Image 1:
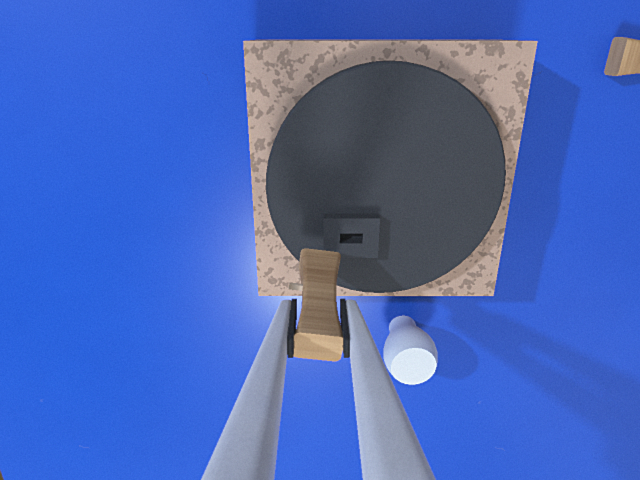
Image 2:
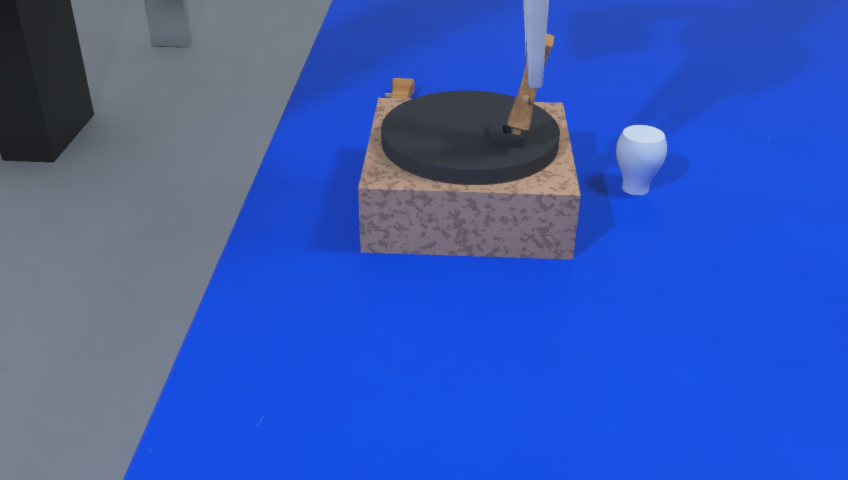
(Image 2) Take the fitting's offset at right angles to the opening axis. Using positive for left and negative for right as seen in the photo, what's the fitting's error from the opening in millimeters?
-5 mm

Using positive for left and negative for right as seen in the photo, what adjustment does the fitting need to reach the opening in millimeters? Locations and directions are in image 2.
+5 mm

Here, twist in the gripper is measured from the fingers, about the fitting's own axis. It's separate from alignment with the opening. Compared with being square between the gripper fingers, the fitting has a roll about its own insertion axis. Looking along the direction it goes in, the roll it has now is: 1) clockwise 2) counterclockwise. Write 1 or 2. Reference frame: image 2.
1

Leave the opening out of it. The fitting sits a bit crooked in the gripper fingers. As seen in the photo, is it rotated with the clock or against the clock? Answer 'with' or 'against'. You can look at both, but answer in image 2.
with

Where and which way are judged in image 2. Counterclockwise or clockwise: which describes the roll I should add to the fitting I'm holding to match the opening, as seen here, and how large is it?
Counterclockwise, 7.7°.

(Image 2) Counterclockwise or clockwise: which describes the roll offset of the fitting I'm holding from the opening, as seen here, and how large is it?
Clockwise, 7.7°.

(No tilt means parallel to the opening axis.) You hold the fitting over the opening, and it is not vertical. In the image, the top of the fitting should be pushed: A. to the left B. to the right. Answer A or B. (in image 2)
A

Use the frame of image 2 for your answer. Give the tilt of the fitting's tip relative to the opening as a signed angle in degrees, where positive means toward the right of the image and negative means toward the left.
-10.3°

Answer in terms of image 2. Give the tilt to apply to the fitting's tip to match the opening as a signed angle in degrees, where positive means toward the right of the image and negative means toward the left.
+10.3°

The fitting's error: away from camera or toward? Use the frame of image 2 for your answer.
Toward the camera.

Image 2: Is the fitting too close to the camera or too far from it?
Too close

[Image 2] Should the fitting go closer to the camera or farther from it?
Farther
